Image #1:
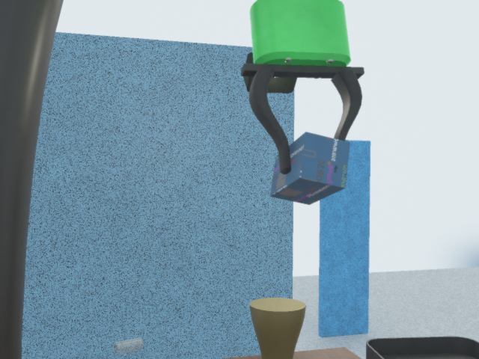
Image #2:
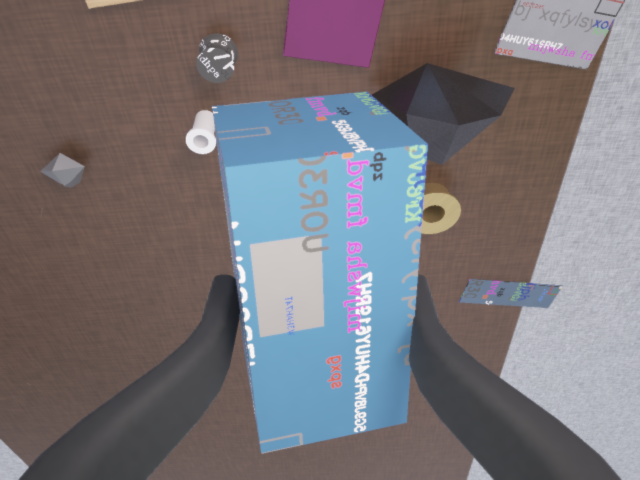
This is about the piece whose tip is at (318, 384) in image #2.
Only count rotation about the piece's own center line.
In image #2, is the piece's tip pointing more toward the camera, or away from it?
Away

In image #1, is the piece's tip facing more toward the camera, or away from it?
Toward

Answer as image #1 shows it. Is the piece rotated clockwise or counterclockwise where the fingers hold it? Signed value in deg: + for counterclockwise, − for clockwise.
-13

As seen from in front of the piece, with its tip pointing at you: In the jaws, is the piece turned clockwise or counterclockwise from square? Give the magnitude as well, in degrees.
13° clockwise

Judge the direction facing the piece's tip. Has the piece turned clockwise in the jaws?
Yes
